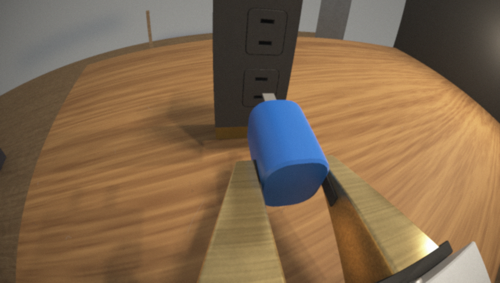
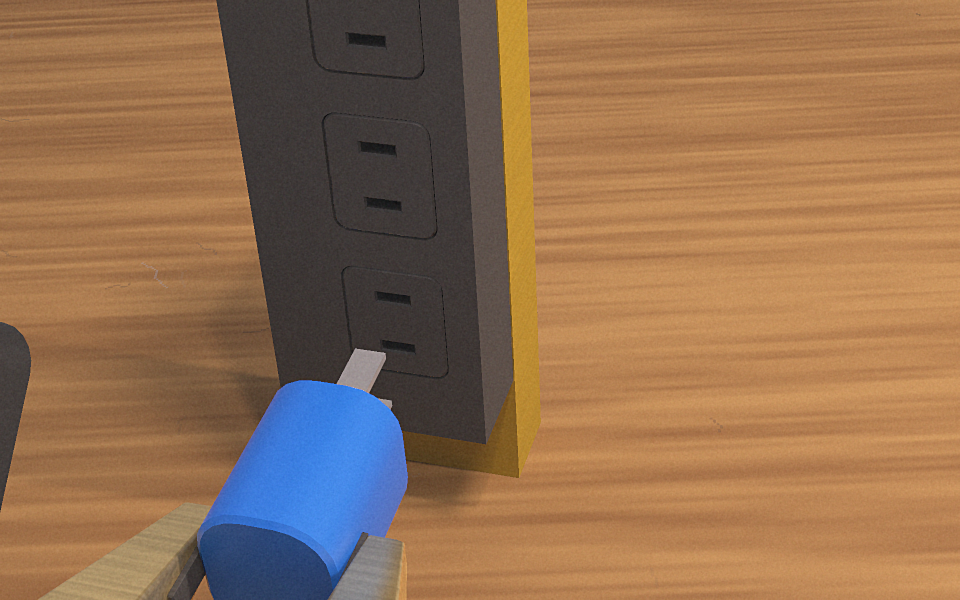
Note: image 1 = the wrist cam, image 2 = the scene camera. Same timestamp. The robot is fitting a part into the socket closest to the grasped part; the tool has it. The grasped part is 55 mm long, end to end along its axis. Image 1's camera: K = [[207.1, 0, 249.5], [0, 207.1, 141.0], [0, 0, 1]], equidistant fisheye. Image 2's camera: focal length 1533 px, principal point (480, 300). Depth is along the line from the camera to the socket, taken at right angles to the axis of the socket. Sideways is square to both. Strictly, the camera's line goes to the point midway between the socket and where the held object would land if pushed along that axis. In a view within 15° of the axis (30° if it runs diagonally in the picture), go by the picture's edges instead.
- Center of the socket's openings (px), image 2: (395, 323)
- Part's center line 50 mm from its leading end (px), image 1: (290, 176)
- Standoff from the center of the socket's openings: 15.6 mm
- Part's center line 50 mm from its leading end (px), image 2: (280, 562)
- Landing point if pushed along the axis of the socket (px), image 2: (399, 329)
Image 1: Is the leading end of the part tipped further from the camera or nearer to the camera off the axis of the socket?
Nearer
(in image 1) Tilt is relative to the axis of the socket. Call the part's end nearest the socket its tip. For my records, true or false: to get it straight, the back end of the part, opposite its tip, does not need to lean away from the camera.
True
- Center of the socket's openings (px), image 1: (260, 88)
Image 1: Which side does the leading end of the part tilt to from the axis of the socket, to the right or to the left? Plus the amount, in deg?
Right, 1°
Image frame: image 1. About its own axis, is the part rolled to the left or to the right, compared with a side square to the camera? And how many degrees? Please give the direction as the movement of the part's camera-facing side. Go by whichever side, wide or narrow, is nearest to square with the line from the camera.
Right, 22°
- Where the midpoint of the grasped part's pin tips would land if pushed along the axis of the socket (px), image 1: (261, 90)
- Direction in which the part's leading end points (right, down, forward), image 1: [-0.13, -0.70, 0.70]
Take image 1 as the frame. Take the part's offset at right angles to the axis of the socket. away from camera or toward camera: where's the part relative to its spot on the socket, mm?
away from camera, 1.6 mm
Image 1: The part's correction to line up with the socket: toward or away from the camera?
Toward
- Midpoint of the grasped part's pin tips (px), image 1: (266, 103)
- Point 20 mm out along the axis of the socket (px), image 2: (362, 384)
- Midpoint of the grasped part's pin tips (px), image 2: (374, 376)
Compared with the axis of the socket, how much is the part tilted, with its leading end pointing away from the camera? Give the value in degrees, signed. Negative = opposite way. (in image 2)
-2
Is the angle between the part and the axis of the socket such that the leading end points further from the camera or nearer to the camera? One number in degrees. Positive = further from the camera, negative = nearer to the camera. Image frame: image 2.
-2
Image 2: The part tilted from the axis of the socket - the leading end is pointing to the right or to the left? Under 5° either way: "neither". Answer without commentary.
neither
